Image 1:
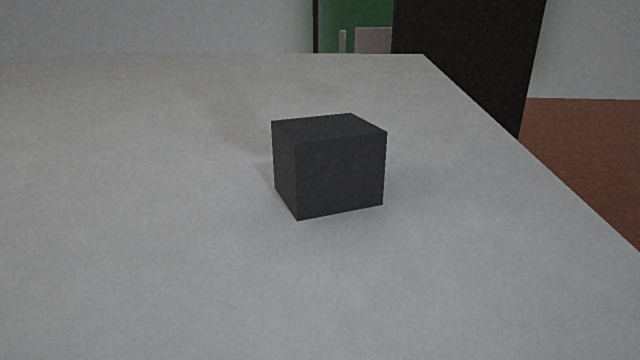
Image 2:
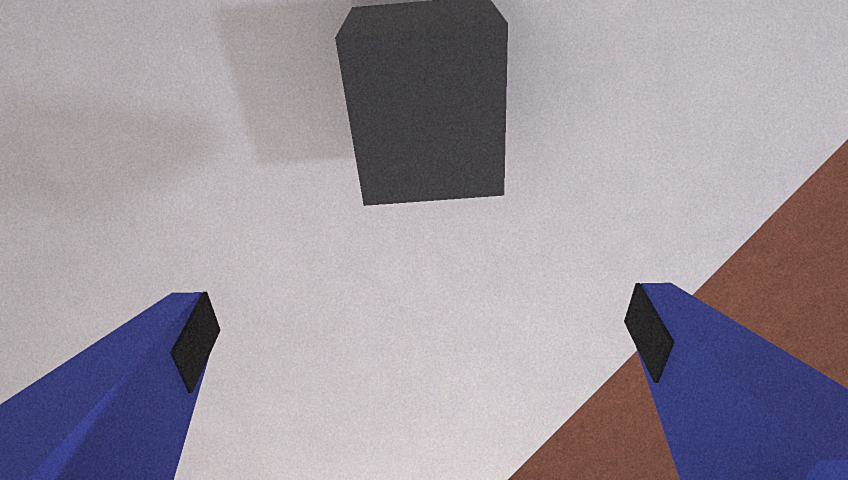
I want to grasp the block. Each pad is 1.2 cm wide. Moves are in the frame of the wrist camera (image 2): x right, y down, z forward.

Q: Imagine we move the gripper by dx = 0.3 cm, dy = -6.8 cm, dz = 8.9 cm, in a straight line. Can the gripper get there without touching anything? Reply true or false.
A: true

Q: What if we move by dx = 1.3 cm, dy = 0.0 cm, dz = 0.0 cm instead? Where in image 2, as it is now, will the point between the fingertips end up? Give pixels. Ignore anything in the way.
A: (478, 306)

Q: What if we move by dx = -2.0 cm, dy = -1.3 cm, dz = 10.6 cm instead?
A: (378, 245)
